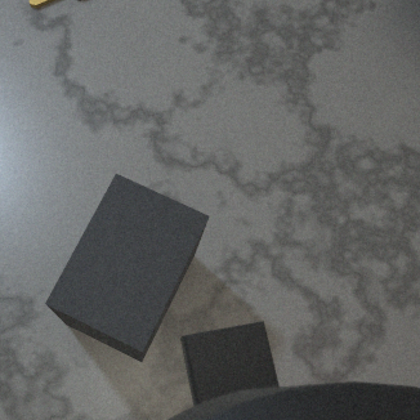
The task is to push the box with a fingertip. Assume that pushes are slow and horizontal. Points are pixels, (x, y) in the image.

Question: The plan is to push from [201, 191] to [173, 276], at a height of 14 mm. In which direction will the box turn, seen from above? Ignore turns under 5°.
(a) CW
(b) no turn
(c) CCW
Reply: a
